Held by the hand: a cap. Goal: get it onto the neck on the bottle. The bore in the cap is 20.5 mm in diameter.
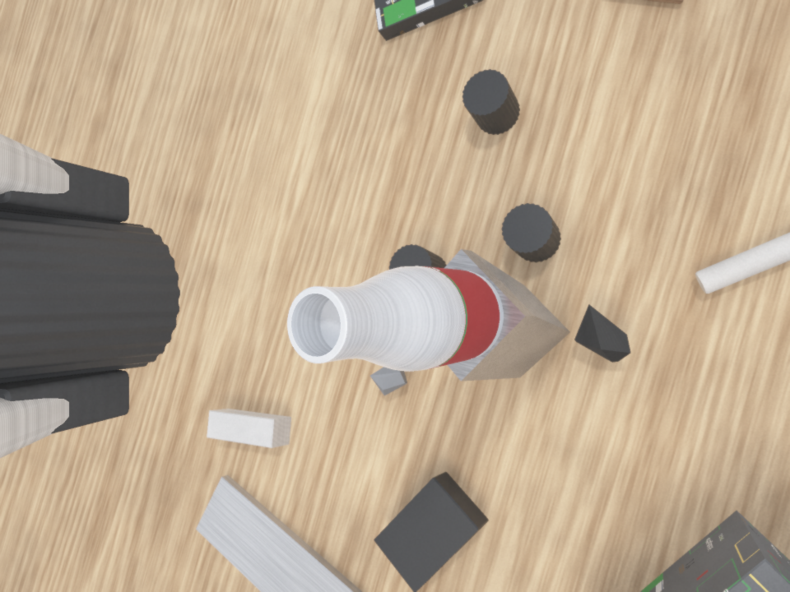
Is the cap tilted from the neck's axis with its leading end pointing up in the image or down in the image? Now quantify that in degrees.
0°
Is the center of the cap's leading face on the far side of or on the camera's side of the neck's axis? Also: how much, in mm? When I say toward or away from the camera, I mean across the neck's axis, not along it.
3 mm to the far side
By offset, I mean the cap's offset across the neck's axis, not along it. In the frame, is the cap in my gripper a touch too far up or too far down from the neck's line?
up
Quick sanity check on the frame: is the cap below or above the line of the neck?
Above
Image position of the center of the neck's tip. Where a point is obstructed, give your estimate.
(315, 325)
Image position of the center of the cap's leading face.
(133, 296)
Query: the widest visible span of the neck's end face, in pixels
77
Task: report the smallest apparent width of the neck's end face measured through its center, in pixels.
60
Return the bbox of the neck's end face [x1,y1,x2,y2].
[286, 286, 346, 363]
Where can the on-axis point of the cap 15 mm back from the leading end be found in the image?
(48, 296)
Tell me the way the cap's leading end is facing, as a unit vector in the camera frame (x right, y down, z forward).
[0.52, 0.00, 0.85]
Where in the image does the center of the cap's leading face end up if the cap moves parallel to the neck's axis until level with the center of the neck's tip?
(304, 296)
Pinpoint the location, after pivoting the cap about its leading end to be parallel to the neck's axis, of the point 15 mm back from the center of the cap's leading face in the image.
(48, 296)
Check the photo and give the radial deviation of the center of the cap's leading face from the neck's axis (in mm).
8
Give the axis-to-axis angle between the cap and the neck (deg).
0
